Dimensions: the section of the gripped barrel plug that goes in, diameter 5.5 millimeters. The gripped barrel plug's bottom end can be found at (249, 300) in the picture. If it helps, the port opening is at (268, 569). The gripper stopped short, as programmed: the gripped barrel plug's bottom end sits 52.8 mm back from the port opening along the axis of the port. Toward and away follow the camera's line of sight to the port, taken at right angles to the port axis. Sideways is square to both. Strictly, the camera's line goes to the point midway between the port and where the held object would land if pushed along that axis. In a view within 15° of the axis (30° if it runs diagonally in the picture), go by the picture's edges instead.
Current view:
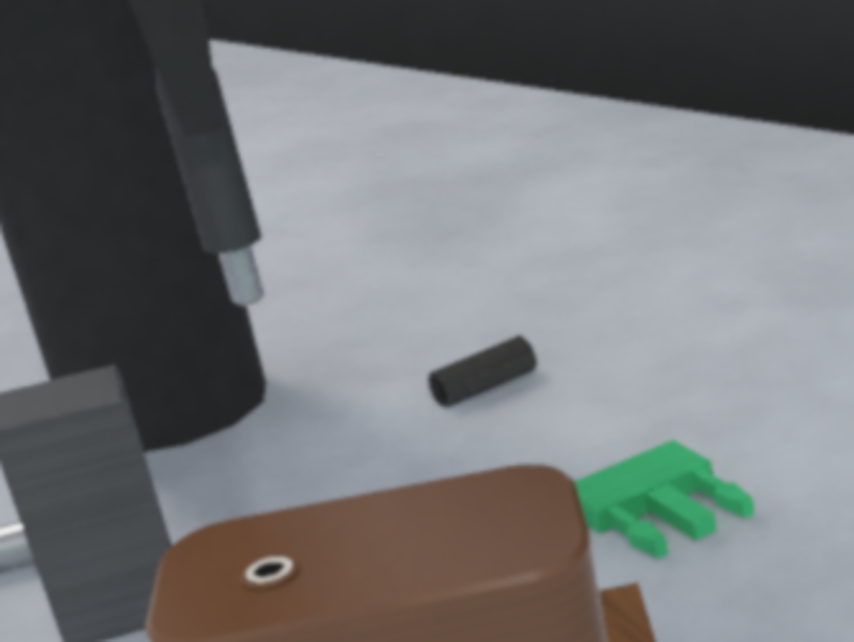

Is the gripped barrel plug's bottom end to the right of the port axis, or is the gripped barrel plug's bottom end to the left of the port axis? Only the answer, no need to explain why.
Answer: right
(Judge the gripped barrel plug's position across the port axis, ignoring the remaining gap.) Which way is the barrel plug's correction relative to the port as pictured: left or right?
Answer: Left
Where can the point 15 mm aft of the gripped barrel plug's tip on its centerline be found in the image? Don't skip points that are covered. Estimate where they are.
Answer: (226, 220)
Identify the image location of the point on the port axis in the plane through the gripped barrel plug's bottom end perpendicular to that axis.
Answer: (197, 311)
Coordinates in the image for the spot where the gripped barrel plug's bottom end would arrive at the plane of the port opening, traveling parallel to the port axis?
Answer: (316, 557)
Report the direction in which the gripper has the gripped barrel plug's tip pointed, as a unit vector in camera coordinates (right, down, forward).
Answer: [0.11, 0.89, 0.45]
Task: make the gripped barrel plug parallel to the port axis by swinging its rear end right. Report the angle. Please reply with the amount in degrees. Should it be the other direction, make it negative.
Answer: +1
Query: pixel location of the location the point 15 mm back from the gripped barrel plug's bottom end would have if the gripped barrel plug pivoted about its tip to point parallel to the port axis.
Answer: (228, 219)
